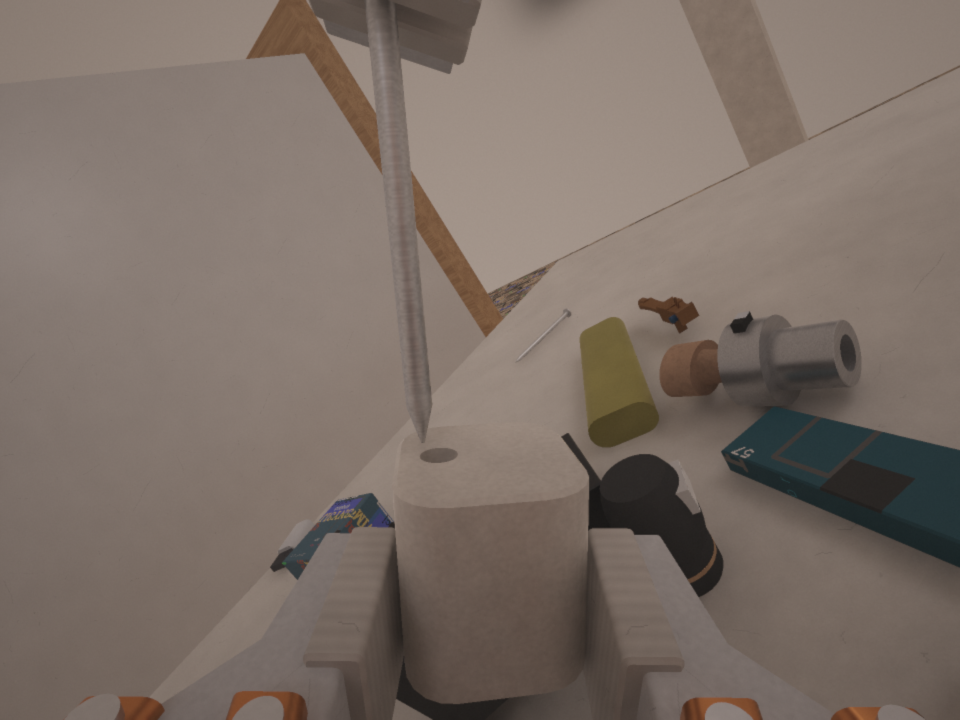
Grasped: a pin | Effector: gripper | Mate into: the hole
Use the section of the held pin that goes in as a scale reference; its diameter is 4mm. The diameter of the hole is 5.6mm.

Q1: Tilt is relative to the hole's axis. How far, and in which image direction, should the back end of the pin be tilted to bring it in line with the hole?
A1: 2.2° to the right
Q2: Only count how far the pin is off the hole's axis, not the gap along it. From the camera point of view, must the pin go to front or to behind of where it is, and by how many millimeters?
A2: To front, 5 mm
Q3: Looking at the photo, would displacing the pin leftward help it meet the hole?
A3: No
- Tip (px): (423,442)
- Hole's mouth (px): (438,455)
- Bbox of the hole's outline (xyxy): [419, 447, 457, 463]
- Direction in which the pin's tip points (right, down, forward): [0.07, 0.98, 0.20]
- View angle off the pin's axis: 69.1 deg
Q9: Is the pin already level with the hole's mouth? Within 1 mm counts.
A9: Yes
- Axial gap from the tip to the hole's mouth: 0 mm
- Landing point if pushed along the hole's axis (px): (423,443)
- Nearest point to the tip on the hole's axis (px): (438,454)
